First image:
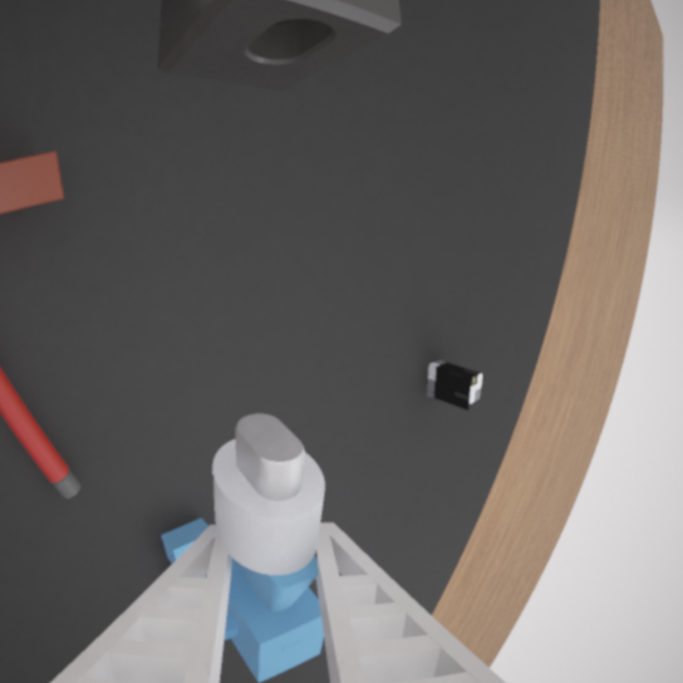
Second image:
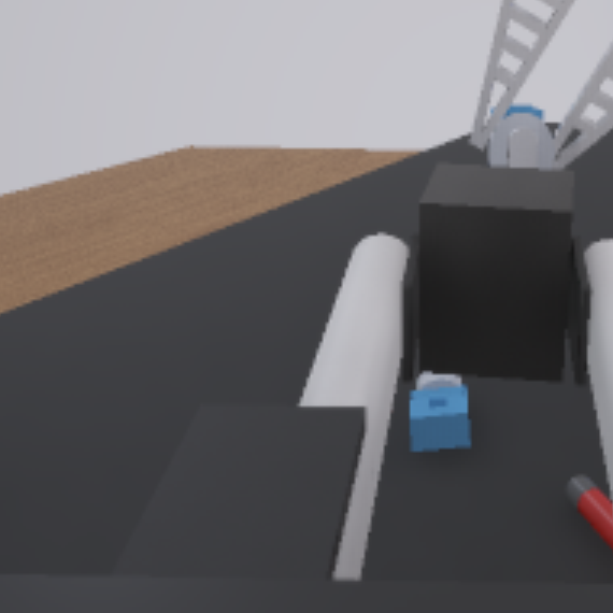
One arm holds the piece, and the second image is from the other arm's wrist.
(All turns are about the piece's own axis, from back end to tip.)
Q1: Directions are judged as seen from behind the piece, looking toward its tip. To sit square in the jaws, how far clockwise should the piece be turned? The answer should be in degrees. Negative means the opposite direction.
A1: -29
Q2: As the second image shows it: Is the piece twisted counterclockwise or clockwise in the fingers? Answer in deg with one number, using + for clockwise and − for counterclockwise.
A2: -29
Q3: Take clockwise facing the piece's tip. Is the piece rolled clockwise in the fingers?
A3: no
